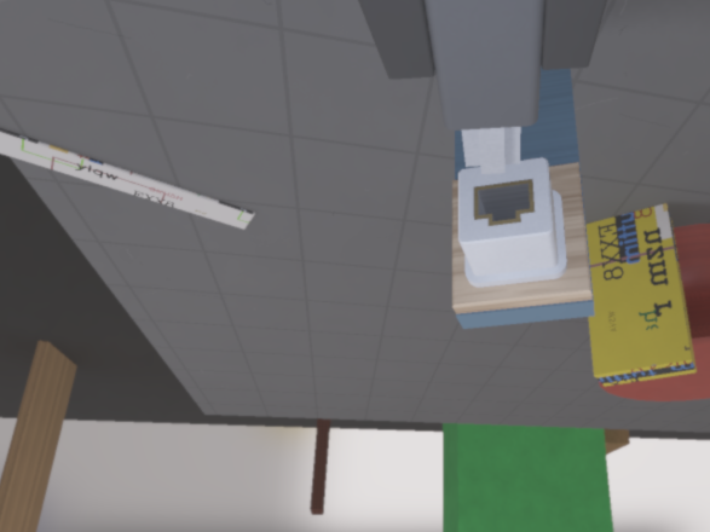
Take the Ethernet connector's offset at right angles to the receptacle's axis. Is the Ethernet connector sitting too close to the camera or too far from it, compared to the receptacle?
Too far
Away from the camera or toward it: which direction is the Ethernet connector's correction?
Toward the camera.
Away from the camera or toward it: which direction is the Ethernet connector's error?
Away from the camera.
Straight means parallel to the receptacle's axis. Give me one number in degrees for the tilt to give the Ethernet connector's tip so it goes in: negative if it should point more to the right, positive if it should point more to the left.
-8°
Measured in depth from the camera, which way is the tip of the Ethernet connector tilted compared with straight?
Away from the camera
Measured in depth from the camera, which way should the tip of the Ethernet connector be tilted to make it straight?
Toward the camera
